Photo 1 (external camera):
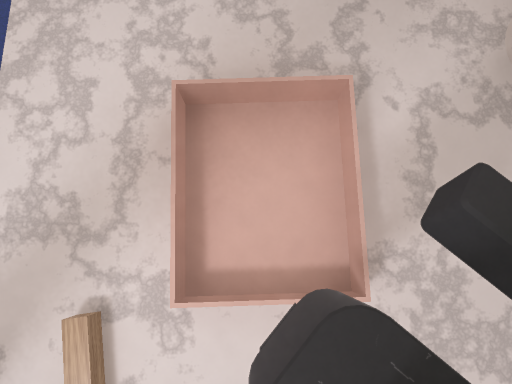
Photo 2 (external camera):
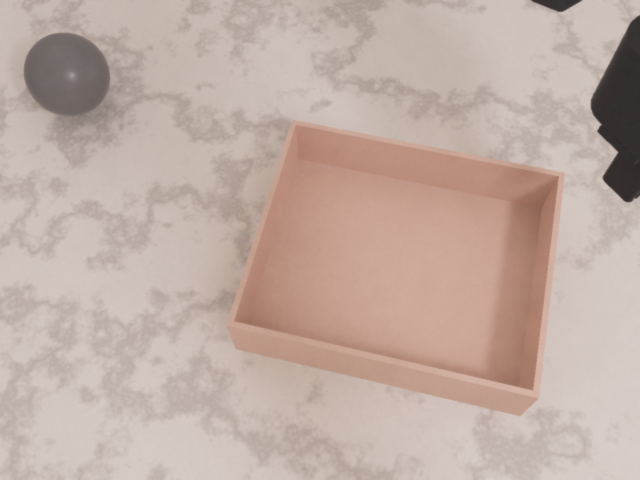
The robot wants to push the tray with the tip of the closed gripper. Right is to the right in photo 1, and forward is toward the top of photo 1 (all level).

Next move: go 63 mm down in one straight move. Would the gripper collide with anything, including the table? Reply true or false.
false
